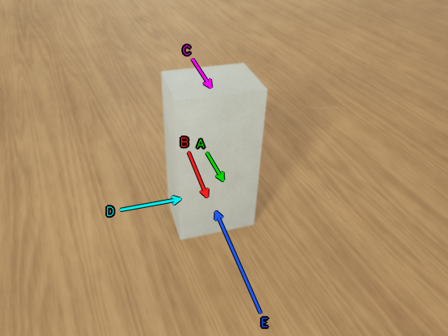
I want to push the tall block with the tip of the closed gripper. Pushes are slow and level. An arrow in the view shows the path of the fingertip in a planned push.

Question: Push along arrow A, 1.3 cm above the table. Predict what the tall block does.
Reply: It slides, and turns clockwise by about 15° (seen from above).

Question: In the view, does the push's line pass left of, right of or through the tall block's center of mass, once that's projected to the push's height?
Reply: Right of it

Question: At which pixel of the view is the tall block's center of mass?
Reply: (211, 153)

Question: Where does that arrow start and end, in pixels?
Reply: From (207, 153) to (222, 179)
